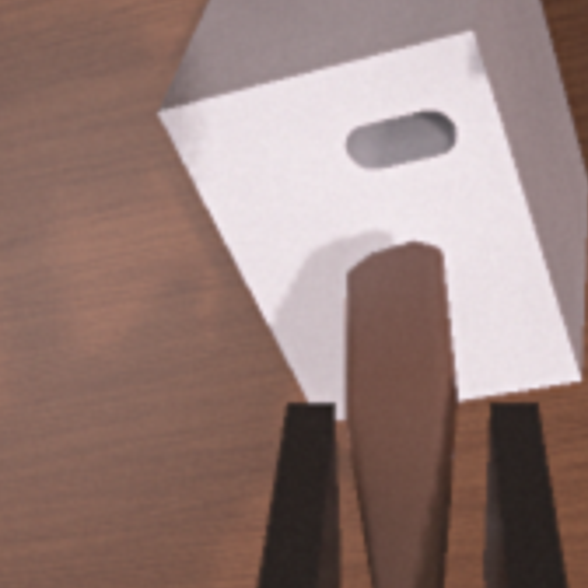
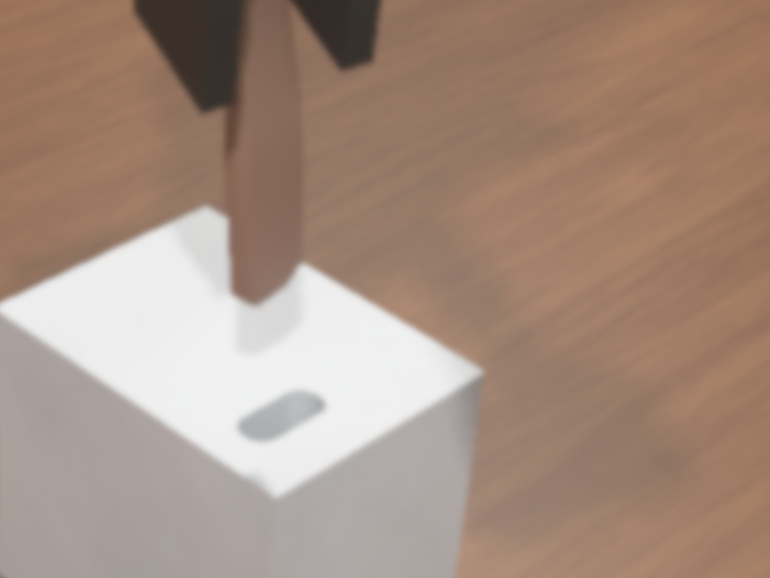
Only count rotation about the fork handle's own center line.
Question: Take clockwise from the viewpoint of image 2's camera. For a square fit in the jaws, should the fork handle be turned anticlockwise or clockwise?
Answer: Clockwise
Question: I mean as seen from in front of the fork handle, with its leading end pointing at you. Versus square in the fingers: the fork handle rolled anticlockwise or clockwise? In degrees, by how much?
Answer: Clockwise, 18°
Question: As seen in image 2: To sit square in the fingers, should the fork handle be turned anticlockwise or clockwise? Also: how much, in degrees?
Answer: Clockwise, 18°
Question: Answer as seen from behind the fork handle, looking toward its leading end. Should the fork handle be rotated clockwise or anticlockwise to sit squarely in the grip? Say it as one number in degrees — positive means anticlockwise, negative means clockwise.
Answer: -18
